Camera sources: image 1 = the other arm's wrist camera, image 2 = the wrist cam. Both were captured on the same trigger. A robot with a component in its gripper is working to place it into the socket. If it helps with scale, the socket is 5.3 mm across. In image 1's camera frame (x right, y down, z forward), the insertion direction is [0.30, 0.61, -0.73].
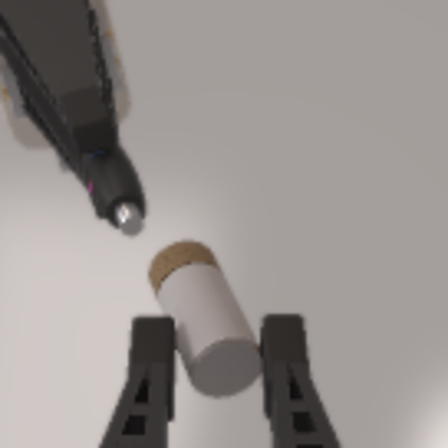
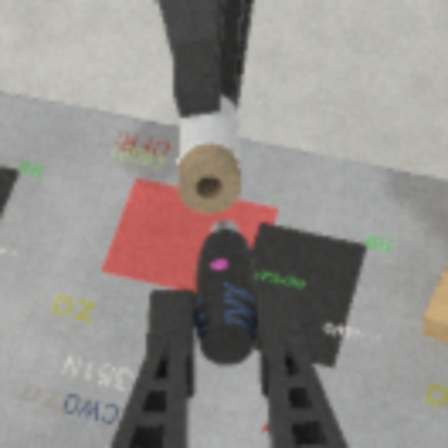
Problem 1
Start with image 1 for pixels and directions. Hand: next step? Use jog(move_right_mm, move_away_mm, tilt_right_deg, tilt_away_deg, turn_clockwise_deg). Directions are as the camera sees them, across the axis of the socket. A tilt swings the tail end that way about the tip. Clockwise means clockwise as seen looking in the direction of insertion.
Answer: jog(5.2, -2.3, 0, 0, 0)
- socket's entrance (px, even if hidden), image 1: [182, 269]
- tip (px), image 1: [132, 226]
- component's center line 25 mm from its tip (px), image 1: [106, 163]
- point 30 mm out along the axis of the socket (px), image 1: [143, 184]
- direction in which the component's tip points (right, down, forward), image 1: [0.30, 0.61, -0.73]
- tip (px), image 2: [225, 230]
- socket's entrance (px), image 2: [209, 187]
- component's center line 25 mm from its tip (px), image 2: [226, 324]
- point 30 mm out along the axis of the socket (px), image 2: [208, 284]
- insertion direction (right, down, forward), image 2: [-0.05, -0.61, 0.79]
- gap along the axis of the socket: 21 mm
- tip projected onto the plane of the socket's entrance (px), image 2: [224, 165]
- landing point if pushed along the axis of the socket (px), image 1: [158, 290]
